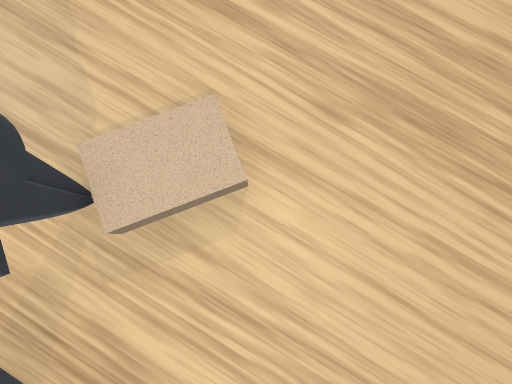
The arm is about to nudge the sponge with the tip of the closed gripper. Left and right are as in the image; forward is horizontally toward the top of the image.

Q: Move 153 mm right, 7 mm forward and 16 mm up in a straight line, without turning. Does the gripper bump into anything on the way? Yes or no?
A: Yes
